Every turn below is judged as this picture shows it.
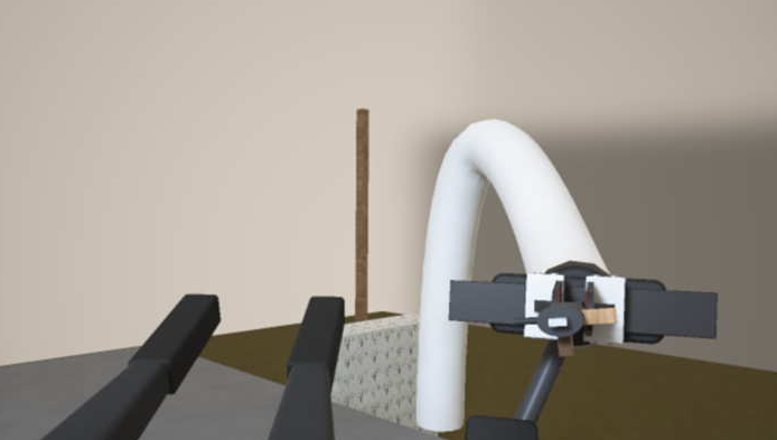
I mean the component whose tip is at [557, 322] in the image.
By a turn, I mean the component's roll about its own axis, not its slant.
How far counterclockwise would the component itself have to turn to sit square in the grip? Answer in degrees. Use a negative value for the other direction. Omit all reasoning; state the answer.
-7.5
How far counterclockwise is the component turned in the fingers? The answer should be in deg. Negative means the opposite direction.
+7.5
